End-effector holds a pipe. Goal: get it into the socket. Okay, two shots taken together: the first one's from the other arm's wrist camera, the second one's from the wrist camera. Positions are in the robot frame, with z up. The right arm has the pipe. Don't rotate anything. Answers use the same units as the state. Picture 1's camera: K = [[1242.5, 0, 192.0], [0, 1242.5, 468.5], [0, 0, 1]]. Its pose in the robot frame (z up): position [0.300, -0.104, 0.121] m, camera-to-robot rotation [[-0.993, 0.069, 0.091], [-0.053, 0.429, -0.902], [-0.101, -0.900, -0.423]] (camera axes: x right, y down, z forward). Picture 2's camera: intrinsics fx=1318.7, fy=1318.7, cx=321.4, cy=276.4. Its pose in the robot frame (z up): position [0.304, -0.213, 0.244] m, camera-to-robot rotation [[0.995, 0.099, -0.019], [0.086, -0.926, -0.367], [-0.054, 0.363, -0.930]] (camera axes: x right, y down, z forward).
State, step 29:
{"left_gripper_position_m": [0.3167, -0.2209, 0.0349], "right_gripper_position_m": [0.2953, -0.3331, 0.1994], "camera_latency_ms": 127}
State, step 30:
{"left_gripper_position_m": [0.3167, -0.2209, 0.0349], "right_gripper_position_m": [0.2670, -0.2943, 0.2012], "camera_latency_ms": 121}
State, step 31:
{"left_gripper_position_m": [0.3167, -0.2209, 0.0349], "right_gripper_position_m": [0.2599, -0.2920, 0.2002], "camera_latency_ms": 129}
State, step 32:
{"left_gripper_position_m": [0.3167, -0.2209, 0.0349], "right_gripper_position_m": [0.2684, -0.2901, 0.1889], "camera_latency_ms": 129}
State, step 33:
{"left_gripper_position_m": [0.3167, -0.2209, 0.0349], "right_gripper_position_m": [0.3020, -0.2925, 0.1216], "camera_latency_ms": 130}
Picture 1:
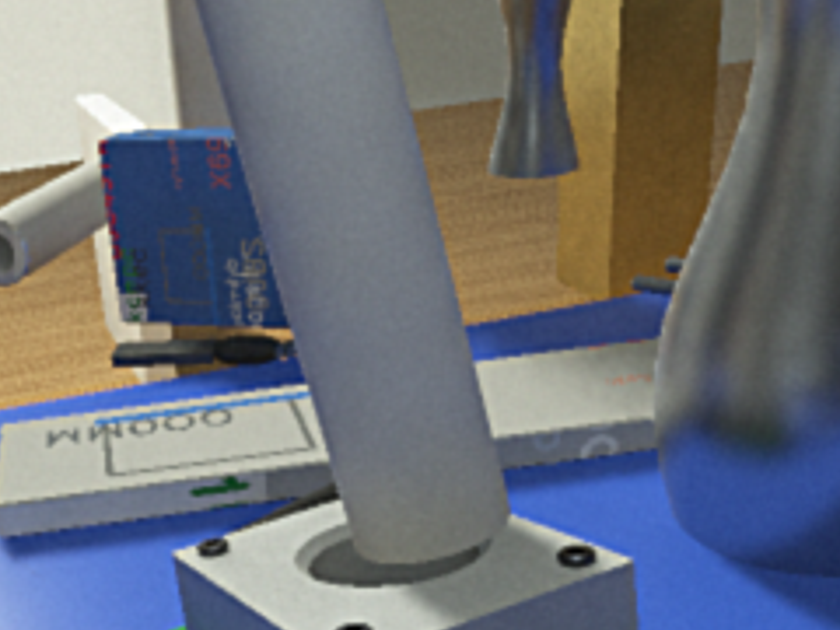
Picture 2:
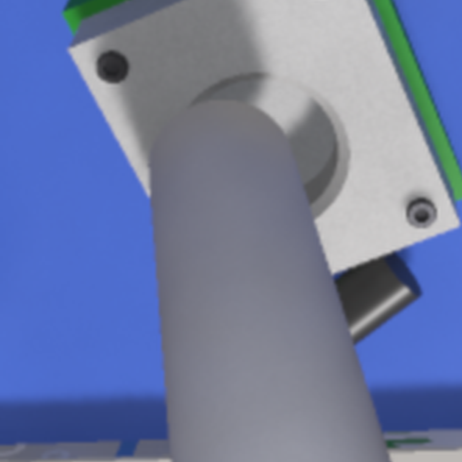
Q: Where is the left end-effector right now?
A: [0.3167, -0.2209, 0.0349]
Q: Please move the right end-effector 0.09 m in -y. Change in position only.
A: [0.0000, -0.0900, 0.0000]
